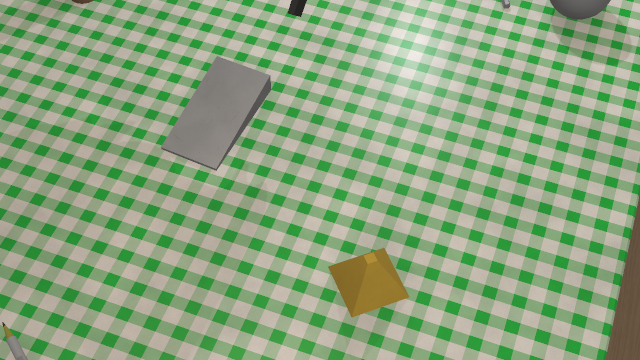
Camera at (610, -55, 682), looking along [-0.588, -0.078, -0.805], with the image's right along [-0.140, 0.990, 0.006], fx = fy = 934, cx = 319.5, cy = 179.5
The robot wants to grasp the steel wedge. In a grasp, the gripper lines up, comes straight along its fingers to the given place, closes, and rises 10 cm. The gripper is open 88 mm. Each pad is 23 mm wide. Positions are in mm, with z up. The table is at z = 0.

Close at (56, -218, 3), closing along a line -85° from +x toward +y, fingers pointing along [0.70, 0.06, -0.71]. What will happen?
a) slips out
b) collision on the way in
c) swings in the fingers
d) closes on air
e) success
b

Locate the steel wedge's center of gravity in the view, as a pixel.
(224, 104)
